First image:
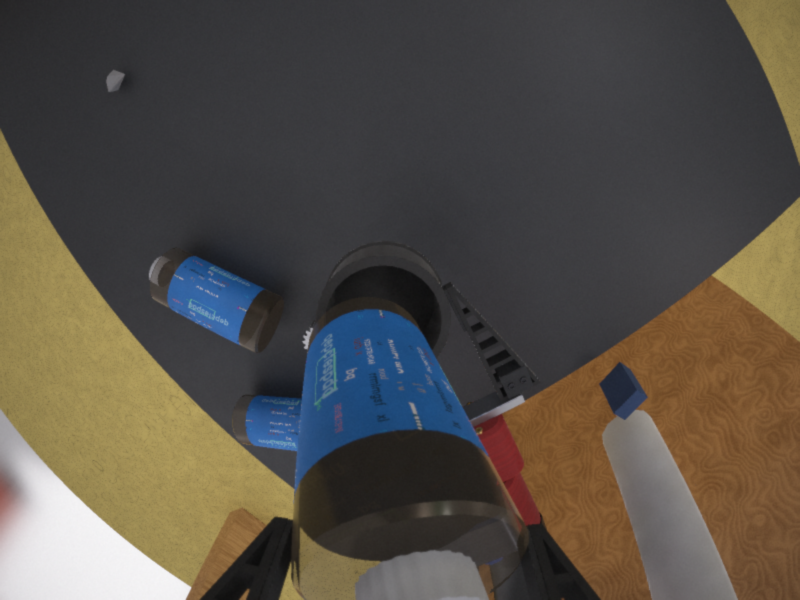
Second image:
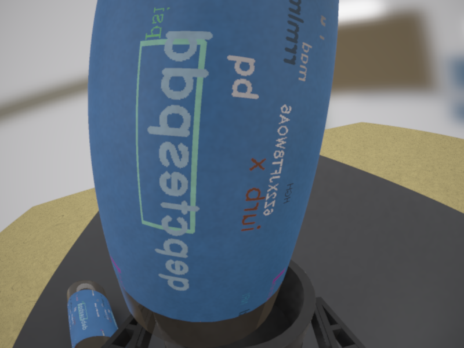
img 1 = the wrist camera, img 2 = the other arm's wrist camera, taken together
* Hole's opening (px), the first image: (383, 323)
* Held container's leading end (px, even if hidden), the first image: (365, 350)
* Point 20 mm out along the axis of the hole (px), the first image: (382, 338)
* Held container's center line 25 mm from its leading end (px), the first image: (370, 375)
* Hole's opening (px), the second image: (233, 288)
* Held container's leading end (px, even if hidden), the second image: (199, 282)
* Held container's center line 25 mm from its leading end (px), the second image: (200, 231)
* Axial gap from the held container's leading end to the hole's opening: 8.7 mm
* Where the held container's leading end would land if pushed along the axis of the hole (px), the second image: (201, 297)
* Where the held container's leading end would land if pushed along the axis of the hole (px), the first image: (366, 343)

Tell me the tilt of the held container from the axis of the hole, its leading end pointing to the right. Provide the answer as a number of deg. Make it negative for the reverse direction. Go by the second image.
-5.4

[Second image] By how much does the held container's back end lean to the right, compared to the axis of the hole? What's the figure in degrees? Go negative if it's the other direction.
5.4

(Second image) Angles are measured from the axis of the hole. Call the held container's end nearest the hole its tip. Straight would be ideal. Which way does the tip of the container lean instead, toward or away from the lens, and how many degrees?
Away from the lens, 6.3°

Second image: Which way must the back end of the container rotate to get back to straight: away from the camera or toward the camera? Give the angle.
Away from the camera, 6.3°

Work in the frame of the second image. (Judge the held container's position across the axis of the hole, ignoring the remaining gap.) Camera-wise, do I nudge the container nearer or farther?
farther

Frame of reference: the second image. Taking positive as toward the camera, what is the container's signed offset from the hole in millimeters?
+4.6 mm

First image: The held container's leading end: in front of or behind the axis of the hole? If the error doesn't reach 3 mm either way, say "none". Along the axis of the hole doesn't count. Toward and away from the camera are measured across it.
Behind

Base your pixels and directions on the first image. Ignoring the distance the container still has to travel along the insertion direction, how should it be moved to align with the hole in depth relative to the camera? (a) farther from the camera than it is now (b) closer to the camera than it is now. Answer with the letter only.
b
